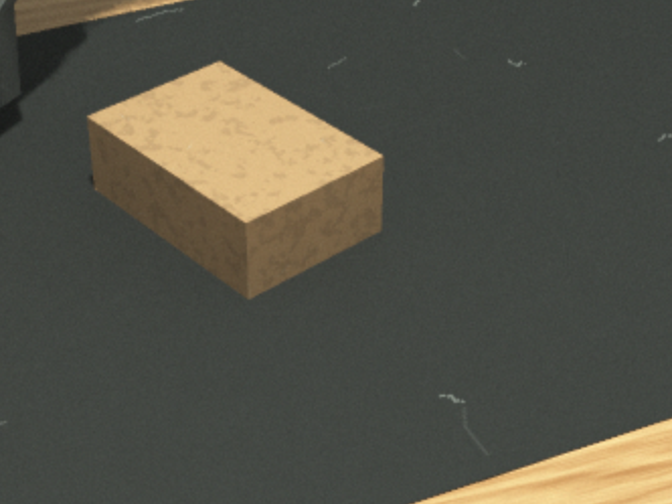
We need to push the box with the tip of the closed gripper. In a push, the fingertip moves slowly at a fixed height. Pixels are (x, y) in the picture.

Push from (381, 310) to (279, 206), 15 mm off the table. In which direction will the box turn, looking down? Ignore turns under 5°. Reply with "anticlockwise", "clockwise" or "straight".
straight
